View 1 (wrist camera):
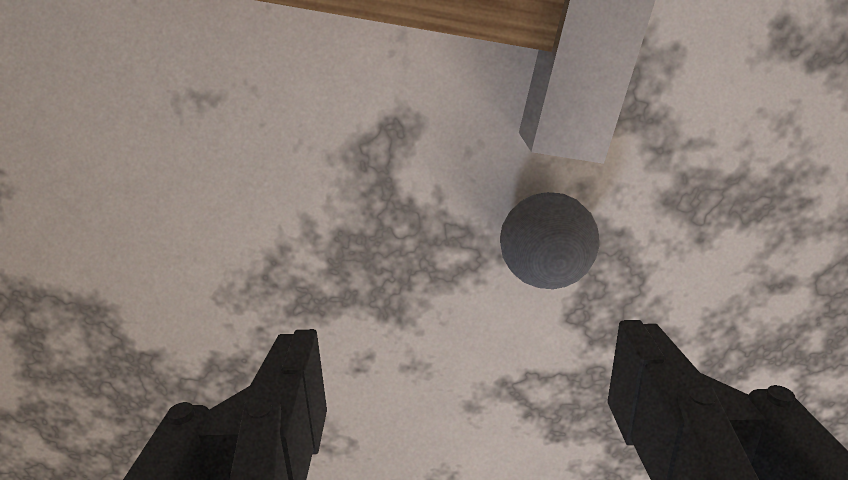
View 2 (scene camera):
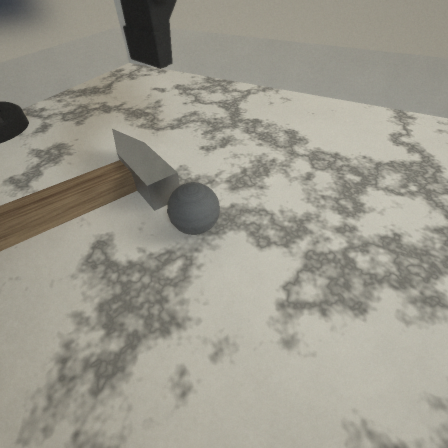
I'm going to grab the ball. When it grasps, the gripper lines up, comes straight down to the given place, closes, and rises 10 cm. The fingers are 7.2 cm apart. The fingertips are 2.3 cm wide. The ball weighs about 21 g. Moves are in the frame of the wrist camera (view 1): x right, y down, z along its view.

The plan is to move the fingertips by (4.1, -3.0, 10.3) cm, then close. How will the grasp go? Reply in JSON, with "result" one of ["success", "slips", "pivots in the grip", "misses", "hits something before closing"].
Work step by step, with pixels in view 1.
Open fingertips: (460, 246) and (626, 242)
Their height above the table: 1.5 cm
Way in: clear.
The fingers overlap it by 2.6 cm from their tips.
Width at the pads: 4.0 cm
Once gripped, the pads press on it head-on.
Weight: about 21 g
Center of mass: (548, 240), 0.4 cm horizontally from the middle of where it's gripped
The pads can hold that.
Answer: {"result": "success"}

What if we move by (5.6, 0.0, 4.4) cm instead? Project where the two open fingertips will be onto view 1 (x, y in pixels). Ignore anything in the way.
(517, 339) and (736, 333)

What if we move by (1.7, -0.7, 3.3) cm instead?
(396, 322) and (630, 315)

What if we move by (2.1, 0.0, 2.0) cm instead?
(408, 354) and (661, 347)
